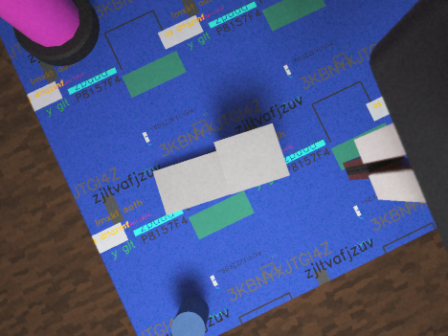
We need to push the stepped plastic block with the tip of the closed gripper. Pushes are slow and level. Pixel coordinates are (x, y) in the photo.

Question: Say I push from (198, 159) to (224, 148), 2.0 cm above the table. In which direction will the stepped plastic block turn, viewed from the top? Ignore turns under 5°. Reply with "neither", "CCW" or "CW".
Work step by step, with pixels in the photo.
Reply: In the photo, it goes mostly right.
The center of mass is at (240, 165).
The push's line passes above the center of mass.
Pushing right, above the center of mass, turns it clockwise.
Answer: CW
